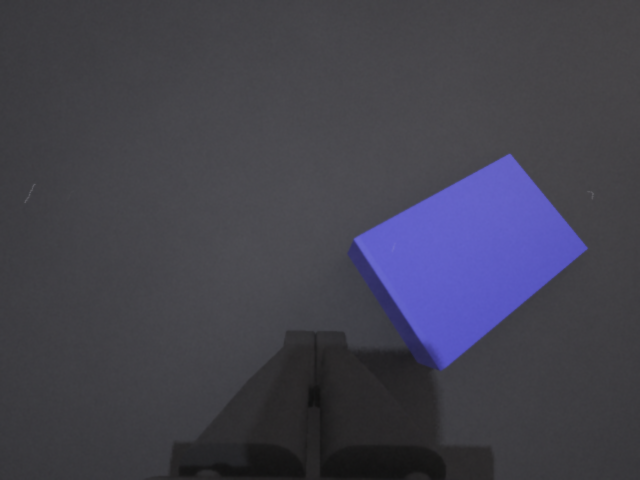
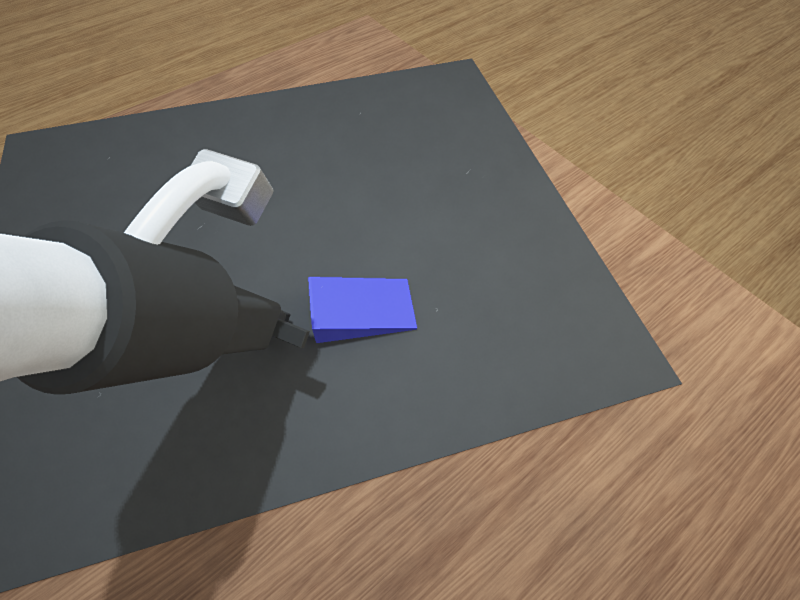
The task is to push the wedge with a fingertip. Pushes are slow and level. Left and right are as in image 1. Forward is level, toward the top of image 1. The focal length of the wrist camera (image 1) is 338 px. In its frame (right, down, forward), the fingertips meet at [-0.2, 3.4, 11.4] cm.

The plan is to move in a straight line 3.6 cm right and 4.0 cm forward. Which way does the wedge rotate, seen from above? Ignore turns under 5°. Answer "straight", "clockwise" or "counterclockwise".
clockwise
